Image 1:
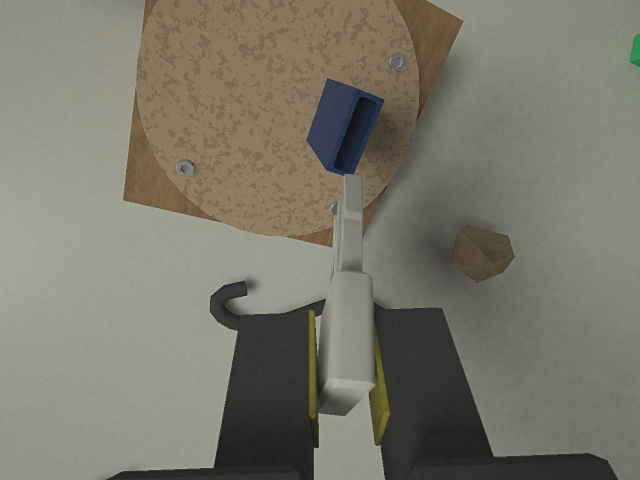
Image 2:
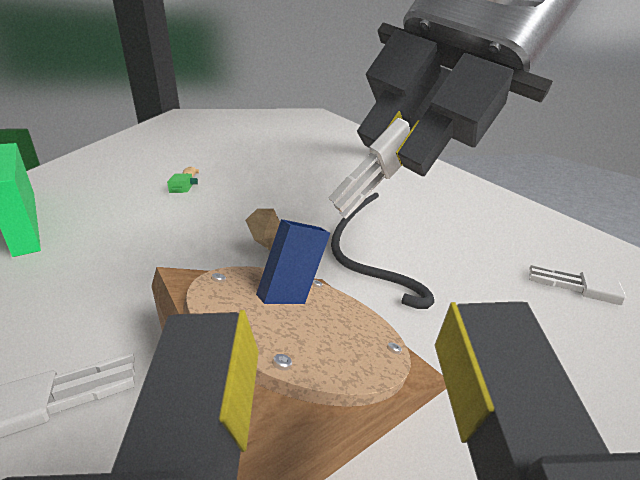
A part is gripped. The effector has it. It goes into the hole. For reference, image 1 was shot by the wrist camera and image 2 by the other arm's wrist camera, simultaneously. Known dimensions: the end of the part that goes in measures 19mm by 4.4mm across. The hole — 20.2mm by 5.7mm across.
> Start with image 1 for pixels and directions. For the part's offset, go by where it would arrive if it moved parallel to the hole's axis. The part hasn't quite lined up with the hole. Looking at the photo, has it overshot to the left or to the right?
It has overshot to the left.
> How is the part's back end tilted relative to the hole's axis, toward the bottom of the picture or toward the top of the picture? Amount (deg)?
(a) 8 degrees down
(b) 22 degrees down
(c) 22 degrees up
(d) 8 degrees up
b
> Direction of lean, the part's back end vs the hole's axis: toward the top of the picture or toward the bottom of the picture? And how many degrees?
22 degrees down
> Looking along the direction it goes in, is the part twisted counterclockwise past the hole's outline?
Yes.
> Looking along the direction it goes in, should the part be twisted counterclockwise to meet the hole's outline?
No.
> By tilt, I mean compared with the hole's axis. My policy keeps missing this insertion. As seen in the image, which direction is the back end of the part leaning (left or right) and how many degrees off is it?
Left, 14 degrees
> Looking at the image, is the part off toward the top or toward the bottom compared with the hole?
It's off toward the bottom of the image.
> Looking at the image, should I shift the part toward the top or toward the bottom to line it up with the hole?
Shift it toward the top of the image.
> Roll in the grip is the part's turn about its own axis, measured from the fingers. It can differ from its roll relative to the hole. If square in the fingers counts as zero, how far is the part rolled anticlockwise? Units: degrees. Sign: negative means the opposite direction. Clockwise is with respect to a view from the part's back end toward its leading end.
-8
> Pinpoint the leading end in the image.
(347, 199)
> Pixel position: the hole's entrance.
(354, 136)
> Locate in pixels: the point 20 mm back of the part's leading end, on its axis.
(345, 261)
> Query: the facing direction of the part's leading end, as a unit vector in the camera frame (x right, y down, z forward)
[0.07, -0.78, 0.62]
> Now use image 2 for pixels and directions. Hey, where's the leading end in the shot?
(337, 208)
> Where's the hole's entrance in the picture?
(306, 226)
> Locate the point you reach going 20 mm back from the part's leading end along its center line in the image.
(365, 178)
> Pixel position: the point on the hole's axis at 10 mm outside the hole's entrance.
(313, 205)
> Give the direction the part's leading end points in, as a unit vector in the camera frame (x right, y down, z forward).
[-0.69, 0.73, -0.06]
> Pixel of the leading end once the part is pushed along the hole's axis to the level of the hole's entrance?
(329, 230)
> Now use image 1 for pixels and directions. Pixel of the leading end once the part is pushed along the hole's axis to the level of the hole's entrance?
(337, 184)
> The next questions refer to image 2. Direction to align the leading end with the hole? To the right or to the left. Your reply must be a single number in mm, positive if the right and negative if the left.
-10.7
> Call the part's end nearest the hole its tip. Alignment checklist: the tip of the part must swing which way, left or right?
right
